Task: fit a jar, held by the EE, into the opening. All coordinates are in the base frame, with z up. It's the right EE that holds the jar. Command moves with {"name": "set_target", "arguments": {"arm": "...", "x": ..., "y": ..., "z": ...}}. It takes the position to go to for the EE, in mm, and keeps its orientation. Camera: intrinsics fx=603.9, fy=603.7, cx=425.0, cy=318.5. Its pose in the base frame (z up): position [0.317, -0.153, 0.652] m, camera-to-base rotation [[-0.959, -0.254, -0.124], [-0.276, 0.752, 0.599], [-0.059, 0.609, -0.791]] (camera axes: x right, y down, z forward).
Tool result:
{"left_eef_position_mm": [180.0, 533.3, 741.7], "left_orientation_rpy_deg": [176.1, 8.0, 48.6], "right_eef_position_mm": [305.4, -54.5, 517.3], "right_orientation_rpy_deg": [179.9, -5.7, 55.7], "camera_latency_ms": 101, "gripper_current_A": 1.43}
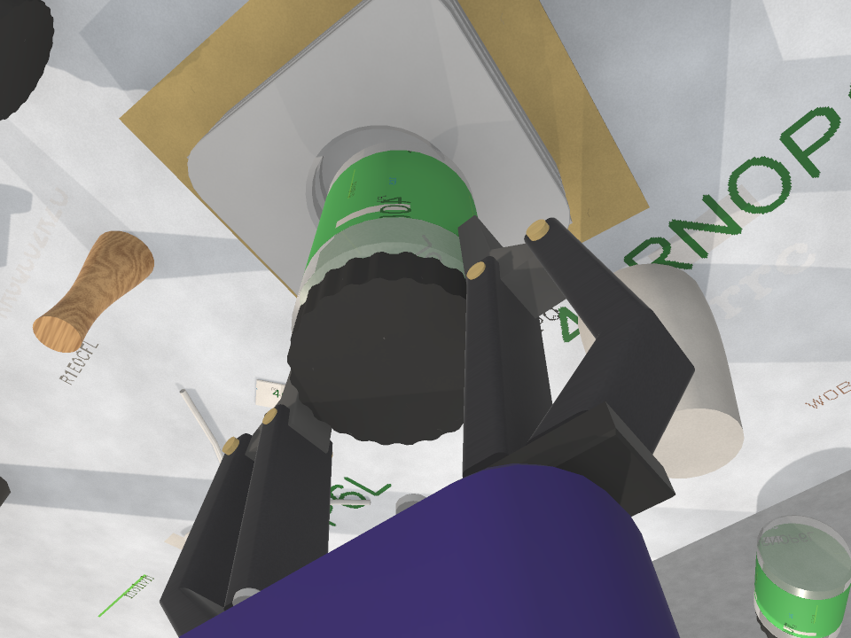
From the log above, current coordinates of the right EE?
[305.4, -54.5, 517.3]
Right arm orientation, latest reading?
[179.9, -5.7, 55.7]
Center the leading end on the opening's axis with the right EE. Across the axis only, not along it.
{"name": "set_target", "arguments": {"arm": "right", "x": 312.1, "y": -50.3, "z": 517.3}}
